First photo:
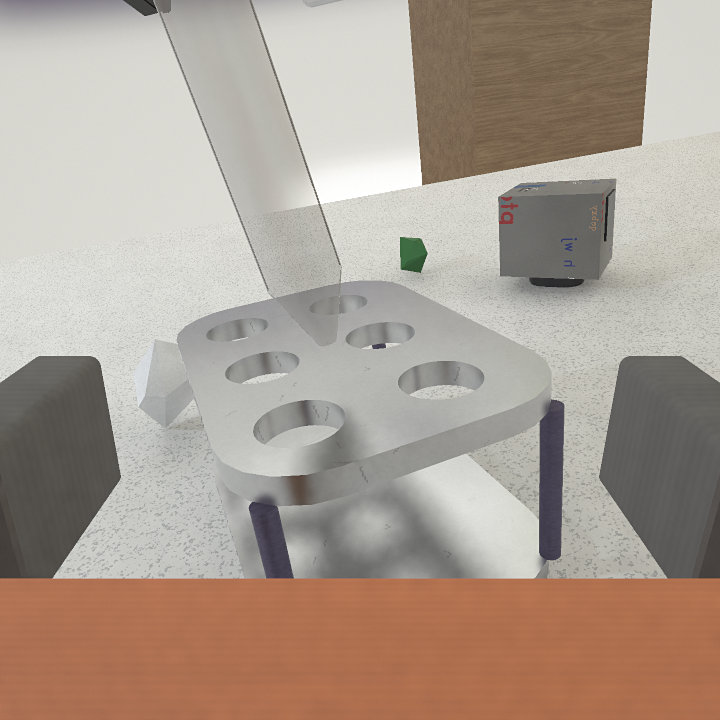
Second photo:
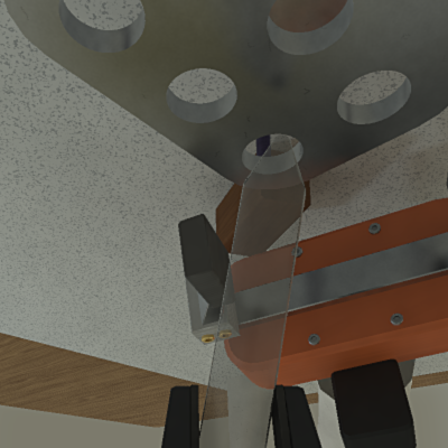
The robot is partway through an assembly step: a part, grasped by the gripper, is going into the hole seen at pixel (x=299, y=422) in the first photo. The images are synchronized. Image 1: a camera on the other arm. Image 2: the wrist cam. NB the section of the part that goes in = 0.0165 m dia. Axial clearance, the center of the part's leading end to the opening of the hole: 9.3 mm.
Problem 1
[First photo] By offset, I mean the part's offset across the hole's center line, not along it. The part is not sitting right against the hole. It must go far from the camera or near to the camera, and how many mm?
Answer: Near to the camera, by 16.5 mm.

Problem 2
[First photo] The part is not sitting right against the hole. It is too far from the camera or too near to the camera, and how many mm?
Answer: Too far from the camera, by 16.5 mm.

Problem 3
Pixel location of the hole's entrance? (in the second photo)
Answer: (272, 155)

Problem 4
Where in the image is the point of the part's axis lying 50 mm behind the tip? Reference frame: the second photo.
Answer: (253, 317)

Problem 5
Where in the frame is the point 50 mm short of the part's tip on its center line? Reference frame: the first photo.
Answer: (241, 105)

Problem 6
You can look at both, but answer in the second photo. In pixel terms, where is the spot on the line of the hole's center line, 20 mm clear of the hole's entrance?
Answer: (275, 214)

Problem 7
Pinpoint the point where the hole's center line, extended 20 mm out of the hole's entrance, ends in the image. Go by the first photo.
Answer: (281, 328)

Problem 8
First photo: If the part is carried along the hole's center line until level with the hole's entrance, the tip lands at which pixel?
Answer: (333, 380)

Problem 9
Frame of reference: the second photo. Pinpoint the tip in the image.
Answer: (282, 140)

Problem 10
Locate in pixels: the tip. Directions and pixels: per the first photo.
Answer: (327, 342)

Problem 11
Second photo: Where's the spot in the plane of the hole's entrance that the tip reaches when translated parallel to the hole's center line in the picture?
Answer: (280, 109)

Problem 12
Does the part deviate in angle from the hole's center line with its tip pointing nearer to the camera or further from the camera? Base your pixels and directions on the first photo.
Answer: Nearer

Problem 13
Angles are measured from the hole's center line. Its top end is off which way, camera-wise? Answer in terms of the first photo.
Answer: Away from the camera.

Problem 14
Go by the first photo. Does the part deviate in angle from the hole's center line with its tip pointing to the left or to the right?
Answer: Right

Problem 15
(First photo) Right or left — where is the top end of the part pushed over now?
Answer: It is pushed over to the left.

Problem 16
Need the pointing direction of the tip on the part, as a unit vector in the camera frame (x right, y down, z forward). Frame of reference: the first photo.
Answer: [0.31, 0.89, 0.35]

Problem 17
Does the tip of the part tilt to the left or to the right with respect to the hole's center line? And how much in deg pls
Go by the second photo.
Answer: Right, 11°

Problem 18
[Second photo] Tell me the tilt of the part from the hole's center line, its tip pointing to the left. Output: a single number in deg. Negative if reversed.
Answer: -11
